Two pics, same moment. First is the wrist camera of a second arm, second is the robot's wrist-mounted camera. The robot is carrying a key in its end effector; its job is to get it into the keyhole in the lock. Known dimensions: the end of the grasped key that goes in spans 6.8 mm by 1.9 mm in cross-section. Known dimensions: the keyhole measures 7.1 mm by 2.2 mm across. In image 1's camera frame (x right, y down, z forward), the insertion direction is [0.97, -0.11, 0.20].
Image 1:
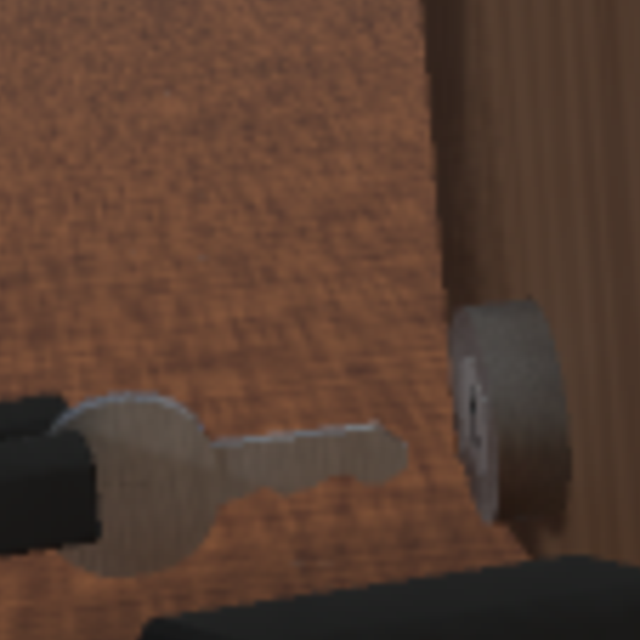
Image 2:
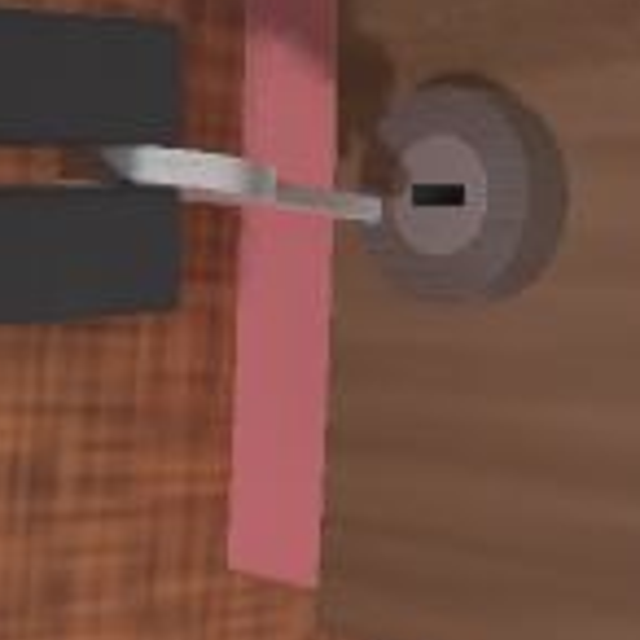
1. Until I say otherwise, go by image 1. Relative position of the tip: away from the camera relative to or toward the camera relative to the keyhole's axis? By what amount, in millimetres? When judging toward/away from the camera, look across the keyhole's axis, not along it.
Toward, 1.2 mm

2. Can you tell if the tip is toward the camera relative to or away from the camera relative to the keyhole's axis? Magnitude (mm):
Toward, 1.2 mm

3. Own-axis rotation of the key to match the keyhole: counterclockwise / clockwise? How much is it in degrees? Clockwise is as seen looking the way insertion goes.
Counterclockwise, 1 degree

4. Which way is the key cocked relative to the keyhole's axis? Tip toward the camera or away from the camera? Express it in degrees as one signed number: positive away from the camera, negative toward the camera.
-4

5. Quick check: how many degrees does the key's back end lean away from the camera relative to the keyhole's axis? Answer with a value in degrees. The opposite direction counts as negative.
4

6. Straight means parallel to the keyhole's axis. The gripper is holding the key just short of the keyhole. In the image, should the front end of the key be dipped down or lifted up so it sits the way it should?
up

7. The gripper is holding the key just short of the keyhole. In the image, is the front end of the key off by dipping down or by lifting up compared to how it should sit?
down
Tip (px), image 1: (406, 453)
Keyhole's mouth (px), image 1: (474, 415)
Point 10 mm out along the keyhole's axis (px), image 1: (381, 428)
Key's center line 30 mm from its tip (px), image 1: (121, 485)
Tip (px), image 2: (372, 211)
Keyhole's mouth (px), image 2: (438, 194)
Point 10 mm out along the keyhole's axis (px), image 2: (378, 190)
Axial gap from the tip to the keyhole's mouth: 7.9 mm
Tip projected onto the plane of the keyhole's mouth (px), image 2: (419, 213)
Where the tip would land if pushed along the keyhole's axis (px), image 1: (479, 443)
